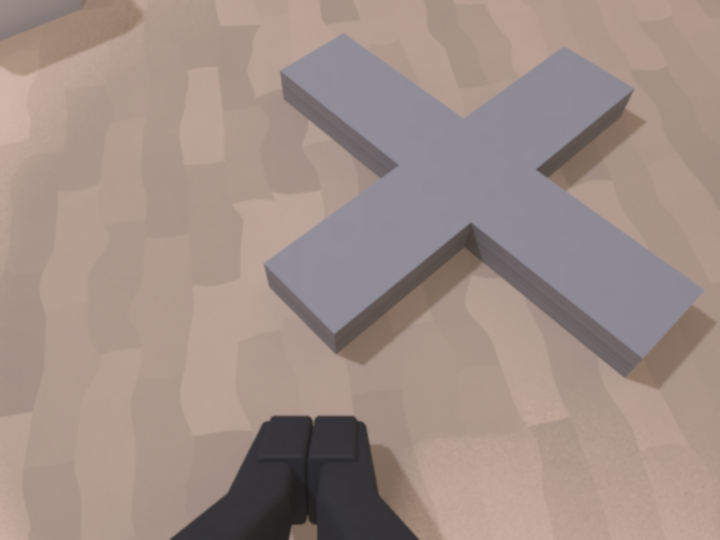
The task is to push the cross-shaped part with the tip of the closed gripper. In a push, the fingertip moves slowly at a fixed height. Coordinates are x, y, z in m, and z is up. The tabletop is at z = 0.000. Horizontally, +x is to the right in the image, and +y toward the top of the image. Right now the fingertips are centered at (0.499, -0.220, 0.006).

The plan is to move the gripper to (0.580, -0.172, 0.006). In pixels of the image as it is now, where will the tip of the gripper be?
(619, 270)

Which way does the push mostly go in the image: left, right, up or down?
right

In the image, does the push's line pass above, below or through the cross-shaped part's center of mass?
Below it

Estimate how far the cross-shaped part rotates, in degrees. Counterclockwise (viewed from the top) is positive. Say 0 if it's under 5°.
22
